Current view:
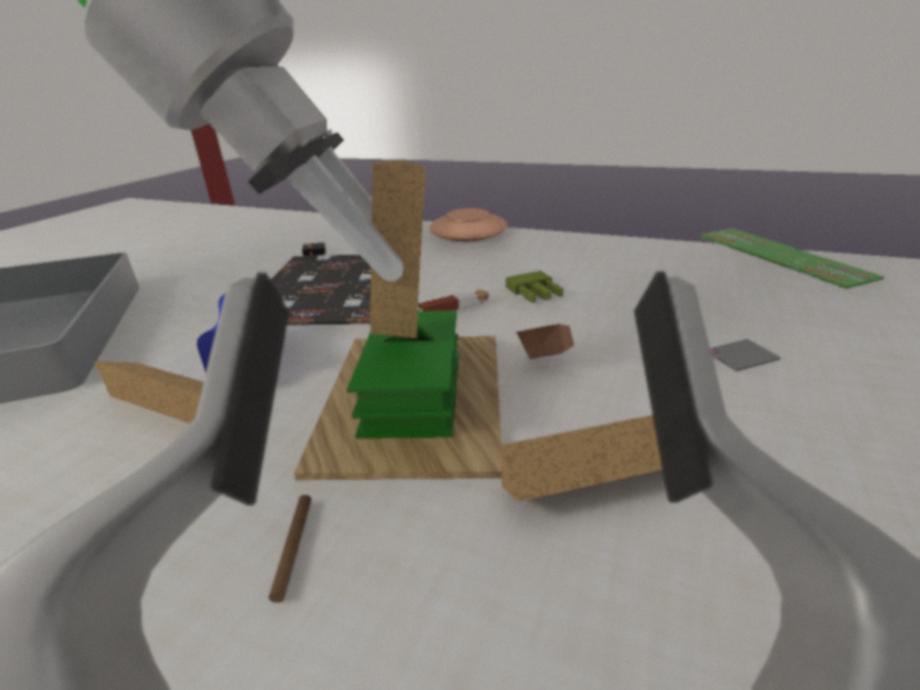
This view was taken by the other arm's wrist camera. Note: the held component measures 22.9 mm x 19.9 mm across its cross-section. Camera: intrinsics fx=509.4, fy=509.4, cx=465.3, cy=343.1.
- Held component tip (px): (395, 330)
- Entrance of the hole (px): (410, 334)
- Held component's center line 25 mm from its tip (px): (396, 283)
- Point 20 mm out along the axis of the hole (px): (407, 299)
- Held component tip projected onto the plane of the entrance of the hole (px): (396, 340)

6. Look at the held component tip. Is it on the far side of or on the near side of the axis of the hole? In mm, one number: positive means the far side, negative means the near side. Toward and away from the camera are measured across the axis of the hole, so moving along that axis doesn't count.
-5

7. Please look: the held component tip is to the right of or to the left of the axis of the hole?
Left

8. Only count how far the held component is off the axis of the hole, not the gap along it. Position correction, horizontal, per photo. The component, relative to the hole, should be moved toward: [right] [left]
Right

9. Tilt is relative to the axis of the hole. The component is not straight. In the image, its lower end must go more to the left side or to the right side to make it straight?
right

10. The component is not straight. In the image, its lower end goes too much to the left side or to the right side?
left
